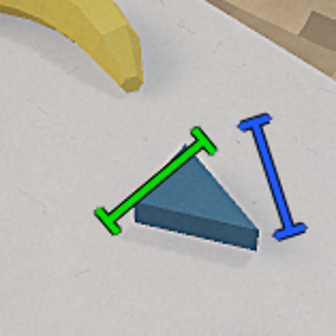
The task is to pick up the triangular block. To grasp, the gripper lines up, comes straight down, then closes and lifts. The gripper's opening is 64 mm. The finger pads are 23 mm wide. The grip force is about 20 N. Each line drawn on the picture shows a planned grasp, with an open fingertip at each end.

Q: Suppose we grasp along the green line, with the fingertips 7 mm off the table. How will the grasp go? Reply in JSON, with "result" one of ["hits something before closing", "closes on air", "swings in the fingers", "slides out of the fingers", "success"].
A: {"result": "success"}
